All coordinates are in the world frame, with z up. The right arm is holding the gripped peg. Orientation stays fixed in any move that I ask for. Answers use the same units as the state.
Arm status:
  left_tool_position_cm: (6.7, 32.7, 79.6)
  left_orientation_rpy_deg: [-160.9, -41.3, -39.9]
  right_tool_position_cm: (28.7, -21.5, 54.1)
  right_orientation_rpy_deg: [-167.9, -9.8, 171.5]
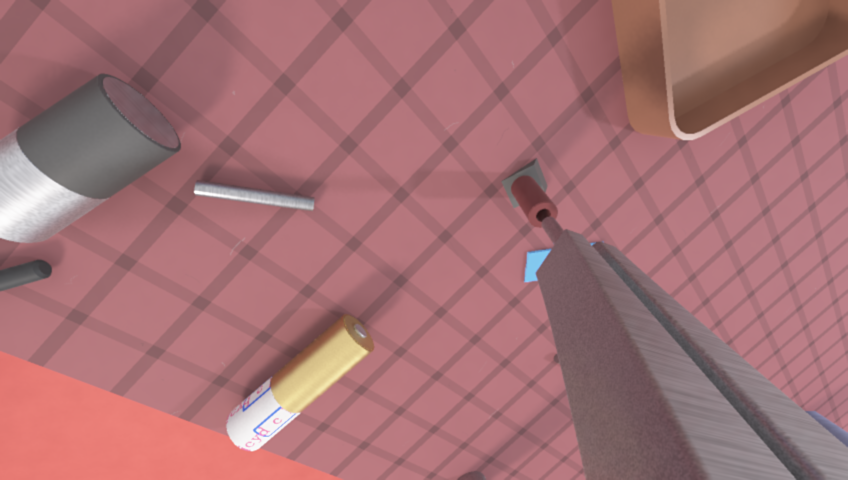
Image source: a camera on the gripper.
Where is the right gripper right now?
(28.7, -21.5, 54.1)
